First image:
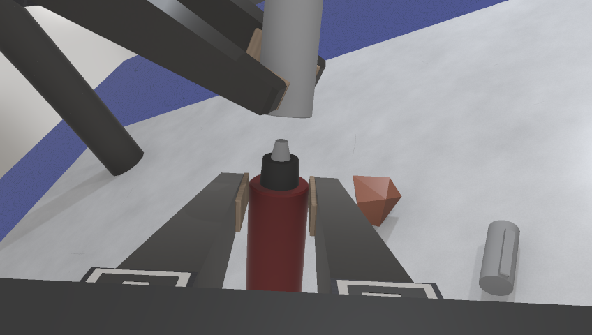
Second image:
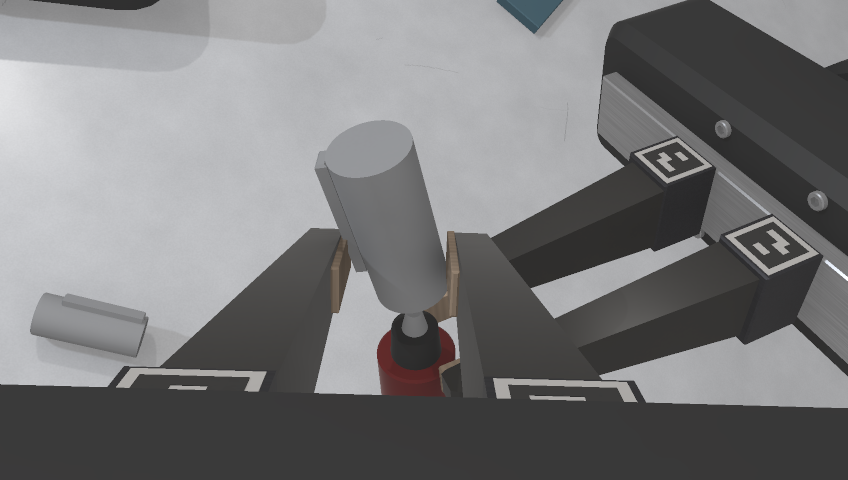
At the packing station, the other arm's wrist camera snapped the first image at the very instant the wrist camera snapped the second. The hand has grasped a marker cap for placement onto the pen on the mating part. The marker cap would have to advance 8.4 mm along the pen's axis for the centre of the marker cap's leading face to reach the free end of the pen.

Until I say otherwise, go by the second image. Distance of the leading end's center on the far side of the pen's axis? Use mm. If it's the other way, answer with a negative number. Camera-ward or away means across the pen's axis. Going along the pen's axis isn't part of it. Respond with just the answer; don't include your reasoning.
+0.4

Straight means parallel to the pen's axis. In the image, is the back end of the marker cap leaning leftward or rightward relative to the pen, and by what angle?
Leftward, 10°

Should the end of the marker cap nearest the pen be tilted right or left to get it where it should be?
left

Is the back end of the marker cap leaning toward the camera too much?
Yes

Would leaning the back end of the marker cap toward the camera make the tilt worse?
Yes
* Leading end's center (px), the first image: (284, 114)
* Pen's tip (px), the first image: (281, 140)
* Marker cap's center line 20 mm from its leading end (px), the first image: (289, 47)
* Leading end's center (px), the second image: (413, 284)
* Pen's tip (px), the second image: (413, 311)
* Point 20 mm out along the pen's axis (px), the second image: (410, 248)
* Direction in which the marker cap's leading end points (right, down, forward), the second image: [0.20, 0.69, 0.69]
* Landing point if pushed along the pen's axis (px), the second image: (414, 309)
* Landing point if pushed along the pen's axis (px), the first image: (282, 141)

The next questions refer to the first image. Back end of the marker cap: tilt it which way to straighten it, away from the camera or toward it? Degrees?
Toward the camera, 10°

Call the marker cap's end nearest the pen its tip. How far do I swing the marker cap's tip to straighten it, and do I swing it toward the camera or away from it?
10°, away from the camera
